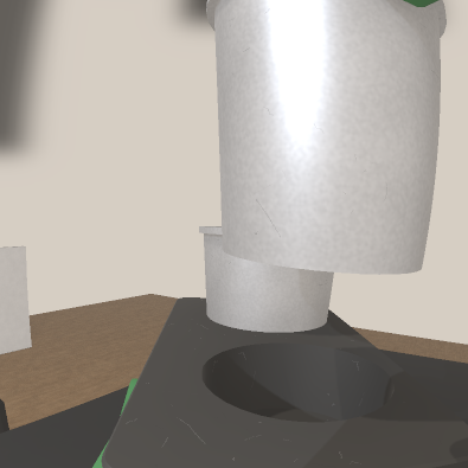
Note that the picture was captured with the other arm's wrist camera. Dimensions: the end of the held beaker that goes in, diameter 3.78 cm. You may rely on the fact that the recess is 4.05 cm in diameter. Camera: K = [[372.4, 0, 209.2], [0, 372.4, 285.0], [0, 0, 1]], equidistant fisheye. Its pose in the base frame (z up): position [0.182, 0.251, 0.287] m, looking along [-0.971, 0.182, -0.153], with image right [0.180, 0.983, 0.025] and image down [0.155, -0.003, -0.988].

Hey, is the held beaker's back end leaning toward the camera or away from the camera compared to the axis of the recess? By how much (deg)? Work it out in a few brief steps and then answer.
Leading end at (322, 254)
30 mm back along its center line: (328, 97)
If it were straight, that would be at (324, 99)
The difference has a component of 2.7 px toward the camera
At about 1.7 px/mm, that's 2.7 / 1.7 = 1.6 mm
Its back end leans asin(1.6 / 30) = 3° that way, so its leading end points away from the camera
Final answer: 3° toward

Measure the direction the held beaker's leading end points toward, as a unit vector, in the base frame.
[-0.07, 0.01, -1.00]

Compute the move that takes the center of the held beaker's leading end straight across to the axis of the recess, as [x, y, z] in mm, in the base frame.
[-3.1, -1.6, 0.0]

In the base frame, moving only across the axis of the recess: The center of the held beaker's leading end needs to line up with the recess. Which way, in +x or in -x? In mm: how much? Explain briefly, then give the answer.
Move right ≈ -2.8 mm, along [0.45, 0.89, 0.00]
Move away from the camera ≈ 2.0 mm, along [-0.89, 0.45, 0.02]
x: -2.8 × 0.45 + 2.0 × -0.89 = -3.0 mm
Final answer: 3.0 mm -x

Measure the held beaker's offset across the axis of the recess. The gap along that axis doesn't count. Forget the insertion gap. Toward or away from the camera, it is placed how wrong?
Too much toward the camera

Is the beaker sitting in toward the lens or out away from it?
in

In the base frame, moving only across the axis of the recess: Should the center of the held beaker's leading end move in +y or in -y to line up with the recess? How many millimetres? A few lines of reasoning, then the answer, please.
Move right ≈ -2.8 mm, along [0.45, 0.89, 0.00]
Move away from the camera ≈ 2.0 mm, along [-0.89, 0.45, 0.02]
y: -2.8 × 0.89 + 2.0 × 0.45 = -1.6 mm
Final answer: 1.6 mm -y
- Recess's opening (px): (298, 373)
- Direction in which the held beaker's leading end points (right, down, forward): [-0.03, 0.97, 0.23]
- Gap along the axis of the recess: 25.1 mm
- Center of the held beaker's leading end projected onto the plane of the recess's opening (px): (311, 378)
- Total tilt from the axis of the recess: 3°
